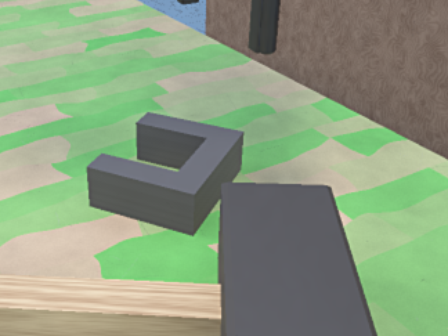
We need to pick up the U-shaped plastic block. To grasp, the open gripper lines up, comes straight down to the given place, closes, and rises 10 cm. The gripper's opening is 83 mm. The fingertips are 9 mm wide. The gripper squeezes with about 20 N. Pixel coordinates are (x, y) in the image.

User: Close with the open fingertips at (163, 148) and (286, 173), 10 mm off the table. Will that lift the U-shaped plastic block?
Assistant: No
